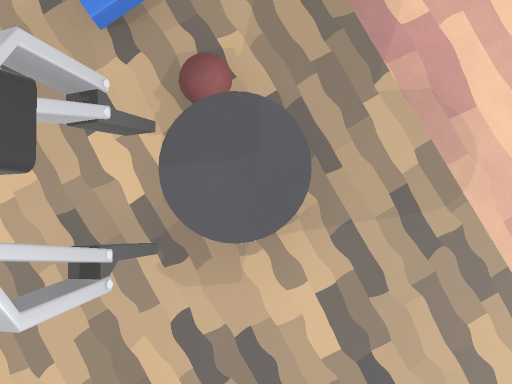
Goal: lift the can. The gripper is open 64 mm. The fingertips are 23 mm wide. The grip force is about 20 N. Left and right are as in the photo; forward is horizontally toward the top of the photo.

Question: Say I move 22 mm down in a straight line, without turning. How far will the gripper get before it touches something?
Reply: About 14 mm
